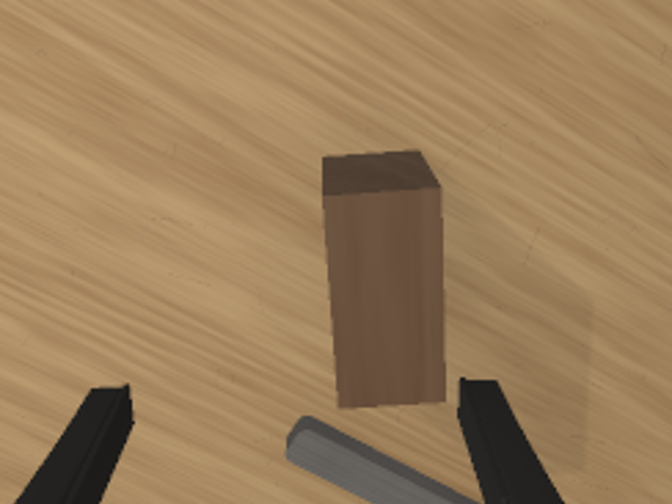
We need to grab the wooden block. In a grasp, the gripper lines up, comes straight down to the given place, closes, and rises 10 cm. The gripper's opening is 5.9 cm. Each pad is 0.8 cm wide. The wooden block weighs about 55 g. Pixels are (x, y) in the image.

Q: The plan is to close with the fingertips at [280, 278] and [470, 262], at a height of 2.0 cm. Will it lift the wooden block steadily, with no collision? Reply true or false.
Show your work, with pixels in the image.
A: Way in: clear.
The fingers overlap it by 2.5 cm from their tips.
Width at the pads: 3.1 cm
Once gripped, the pads press on it head-on.
Weight: about 55 g
Center of mass: [380, 273], 0.1 cm horizontally from the middle of where it's gripped
The pads can hold that.
Answer: true
